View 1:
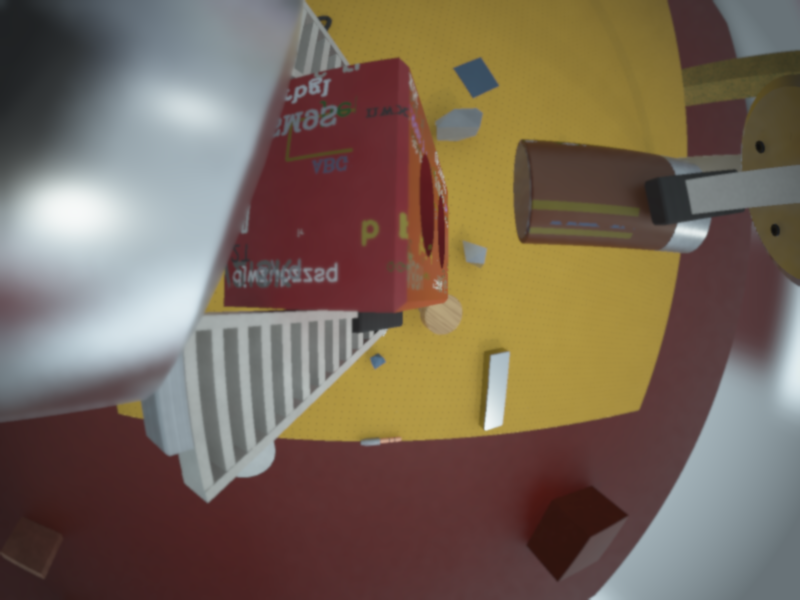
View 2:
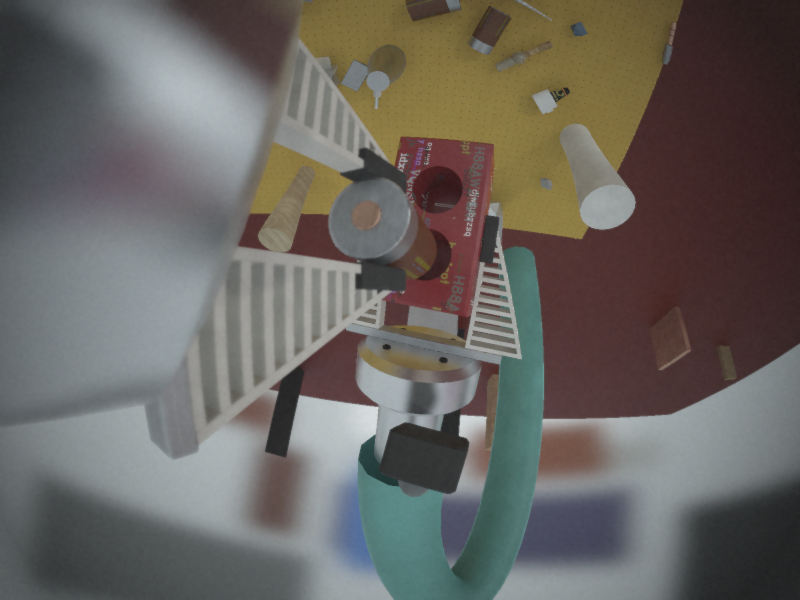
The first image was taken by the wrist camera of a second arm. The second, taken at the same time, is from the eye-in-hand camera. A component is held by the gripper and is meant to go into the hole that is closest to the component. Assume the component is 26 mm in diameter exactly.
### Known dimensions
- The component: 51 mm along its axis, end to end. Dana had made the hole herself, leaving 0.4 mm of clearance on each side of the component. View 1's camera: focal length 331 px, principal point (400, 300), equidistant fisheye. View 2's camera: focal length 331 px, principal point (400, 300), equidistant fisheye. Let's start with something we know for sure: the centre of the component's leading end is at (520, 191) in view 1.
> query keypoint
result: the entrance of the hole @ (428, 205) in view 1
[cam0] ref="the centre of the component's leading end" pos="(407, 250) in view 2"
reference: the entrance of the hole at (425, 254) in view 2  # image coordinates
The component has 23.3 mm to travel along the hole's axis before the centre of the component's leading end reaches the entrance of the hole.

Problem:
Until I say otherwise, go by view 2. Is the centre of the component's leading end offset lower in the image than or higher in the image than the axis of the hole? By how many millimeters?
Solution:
2.1 mm lower

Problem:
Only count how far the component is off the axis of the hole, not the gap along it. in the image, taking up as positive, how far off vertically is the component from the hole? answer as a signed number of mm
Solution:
-2.1 mm

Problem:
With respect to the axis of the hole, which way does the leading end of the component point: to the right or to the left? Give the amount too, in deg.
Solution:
0°

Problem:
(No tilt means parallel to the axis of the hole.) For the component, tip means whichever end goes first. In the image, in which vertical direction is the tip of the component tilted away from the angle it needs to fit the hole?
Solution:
Down
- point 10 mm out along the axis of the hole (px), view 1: (467, 204)
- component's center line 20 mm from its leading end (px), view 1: (595, 195)
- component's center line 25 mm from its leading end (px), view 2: (391, 236)
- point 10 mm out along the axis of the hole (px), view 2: (421, 250)
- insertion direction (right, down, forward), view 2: [0.27, 0.02, 0.96]
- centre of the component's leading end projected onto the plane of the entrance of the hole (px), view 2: (418, 258)
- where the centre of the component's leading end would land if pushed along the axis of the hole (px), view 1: (426, 191)

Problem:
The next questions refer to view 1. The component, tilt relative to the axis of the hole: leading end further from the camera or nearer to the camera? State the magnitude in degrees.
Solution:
2° nearer

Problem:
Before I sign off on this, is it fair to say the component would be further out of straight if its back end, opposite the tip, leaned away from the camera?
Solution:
Yes
